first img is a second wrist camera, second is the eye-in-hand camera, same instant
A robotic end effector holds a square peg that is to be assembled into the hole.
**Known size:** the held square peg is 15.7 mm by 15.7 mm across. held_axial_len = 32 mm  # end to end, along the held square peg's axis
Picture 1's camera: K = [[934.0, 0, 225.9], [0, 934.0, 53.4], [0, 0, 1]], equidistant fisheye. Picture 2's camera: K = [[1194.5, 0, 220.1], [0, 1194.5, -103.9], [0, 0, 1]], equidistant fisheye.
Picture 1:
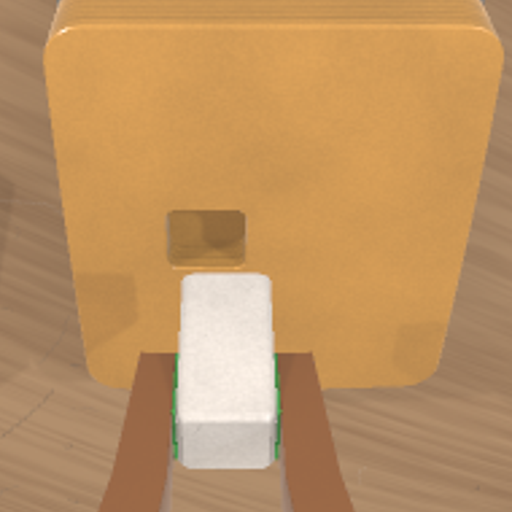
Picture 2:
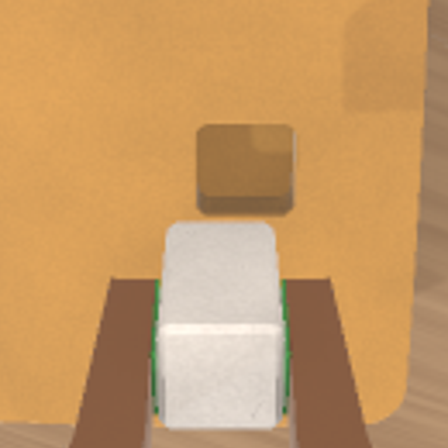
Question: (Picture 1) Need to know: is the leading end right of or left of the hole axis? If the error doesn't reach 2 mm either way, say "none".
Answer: right
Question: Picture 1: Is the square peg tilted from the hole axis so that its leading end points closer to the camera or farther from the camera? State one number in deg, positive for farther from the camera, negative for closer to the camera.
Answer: 0
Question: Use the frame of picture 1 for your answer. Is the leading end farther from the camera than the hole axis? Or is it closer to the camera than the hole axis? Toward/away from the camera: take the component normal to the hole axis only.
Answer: closer
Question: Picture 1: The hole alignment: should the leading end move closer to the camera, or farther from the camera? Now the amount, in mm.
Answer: farther, 6.5 mm
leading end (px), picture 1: (226, 300)
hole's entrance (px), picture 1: (206, 240)
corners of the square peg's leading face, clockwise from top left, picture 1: (187, 273), (264, 273), (262, 324), (189, 324)
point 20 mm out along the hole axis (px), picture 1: (204, 312)
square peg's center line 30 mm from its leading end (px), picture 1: (226, 433)
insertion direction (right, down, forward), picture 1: [0.00, -0.53, 0.85]
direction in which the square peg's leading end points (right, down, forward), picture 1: [0.00, -0.53, 0.85]
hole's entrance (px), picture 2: (245, 170)
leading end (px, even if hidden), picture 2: (220, 267)
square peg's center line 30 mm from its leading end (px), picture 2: (220, 371)
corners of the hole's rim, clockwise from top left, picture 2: (195, 124), (296, 124), (294, 215), (196, 216)
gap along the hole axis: 22.8 mm
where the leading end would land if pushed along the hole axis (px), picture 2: (220, 206)
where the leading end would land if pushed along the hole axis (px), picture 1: (226, 217)
